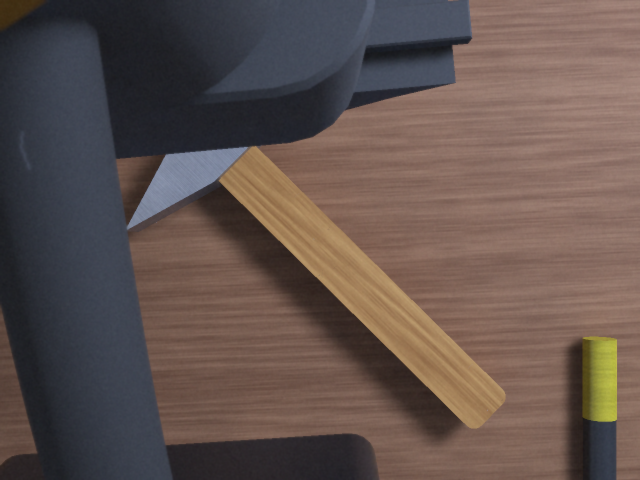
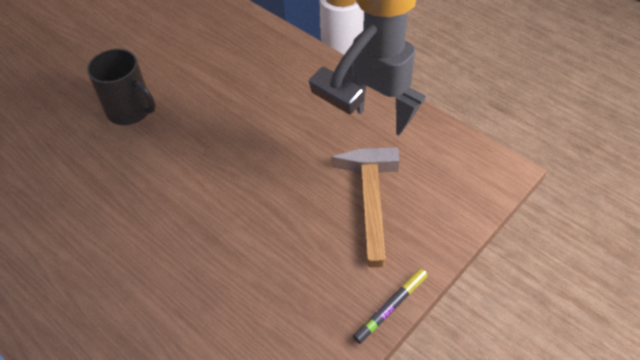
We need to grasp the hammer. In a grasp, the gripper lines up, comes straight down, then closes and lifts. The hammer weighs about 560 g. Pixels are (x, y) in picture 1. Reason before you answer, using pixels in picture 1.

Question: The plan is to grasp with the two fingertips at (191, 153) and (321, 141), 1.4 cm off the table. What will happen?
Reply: Way in: a finger hits the hammer at (186, 144).
Answer: A finger hits the hammer on the way in.
